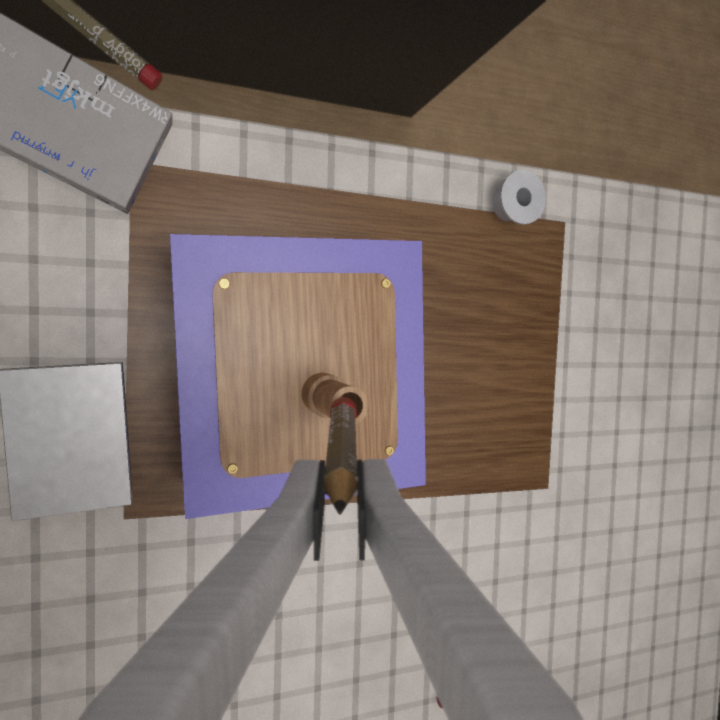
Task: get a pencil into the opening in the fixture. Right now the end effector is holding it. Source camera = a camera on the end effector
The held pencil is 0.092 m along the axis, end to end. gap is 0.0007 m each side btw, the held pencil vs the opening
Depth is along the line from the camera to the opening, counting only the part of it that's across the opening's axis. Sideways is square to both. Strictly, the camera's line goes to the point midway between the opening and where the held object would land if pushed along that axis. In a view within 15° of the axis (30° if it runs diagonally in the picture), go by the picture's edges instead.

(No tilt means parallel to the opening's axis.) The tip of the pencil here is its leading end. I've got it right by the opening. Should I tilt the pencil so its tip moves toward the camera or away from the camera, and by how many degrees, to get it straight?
Tip toward the camera, 13°

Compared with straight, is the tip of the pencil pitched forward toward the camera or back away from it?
The tip is pitched back away from the camera.

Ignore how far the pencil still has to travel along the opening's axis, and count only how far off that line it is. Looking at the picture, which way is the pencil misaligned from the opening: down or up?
Down

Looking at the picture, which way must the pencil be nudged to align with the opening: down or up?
Up

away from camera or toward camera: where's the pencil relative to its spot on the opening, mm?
toward camera, 3 mm

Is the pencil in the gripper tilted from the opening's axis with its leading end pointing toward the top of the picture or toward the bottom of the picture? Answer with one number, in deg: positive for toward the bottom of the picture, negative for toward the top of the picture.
-15

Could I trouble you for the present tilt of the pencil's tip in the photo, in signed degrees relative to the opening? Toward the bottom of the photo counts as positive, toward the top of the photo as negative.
-15°
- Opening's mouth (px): (349,406)
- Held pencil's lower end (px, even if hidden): (343,409)
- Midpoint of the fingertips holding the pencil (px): (341,480)
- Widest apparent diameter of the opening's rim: 29 px
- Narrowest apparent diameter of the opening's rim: 27 px
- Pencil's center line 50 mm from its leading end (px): (341,452)
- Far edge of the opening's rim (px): (361,412)
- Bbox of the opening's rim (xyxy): [335, 392, 363, 420]
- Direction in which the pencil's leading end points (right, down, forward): [-0.02, -0.20, 0.98]
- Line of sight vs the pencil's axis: 17°
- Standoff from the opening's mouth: 2 mm
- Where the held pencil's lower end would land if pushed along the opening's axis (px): (342,408)
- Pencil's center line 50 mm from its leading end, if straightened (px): (388,431)
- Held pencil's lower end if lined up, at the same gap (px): (350,406)
